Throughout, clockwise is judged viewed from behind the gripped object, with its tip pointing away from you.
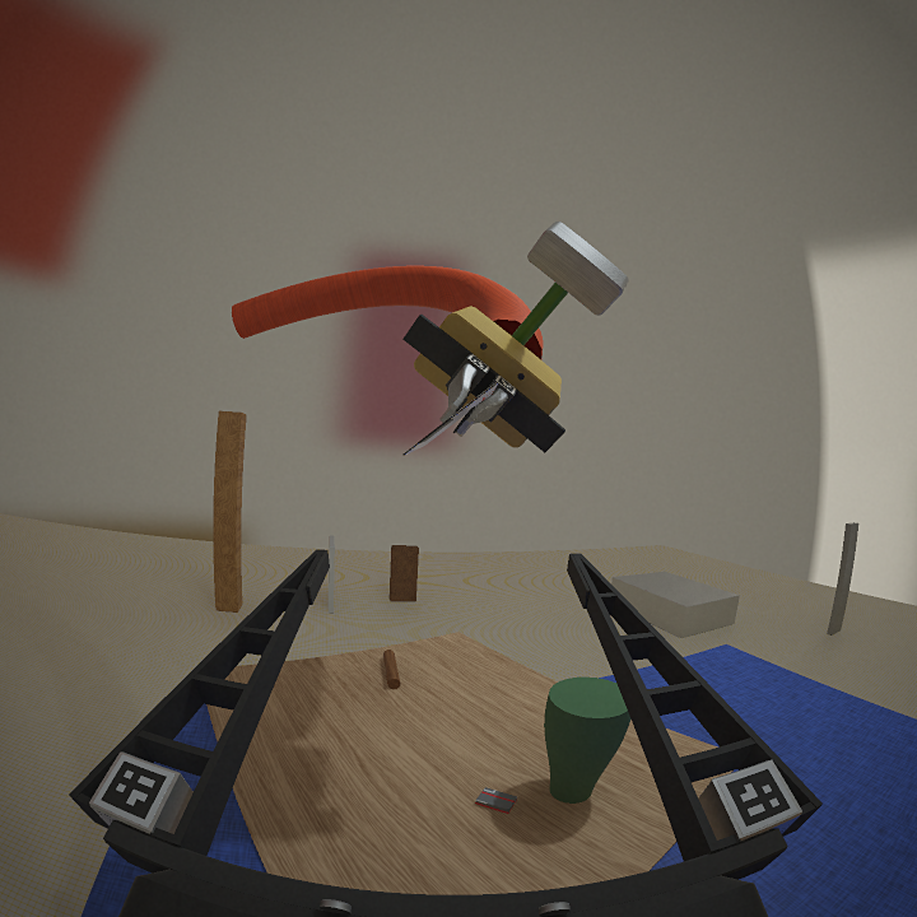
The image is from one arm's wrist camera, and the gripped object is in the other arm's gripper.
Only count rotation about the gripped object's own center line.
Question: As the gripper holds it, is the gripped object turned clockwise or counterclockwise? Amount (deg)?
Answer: counterclockwise, 14°
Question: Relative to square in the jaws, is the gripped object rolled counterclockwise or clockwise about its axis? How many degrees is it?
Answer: counterclockwise, 14°
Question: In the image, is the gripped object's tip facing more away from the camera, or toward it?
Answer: toward
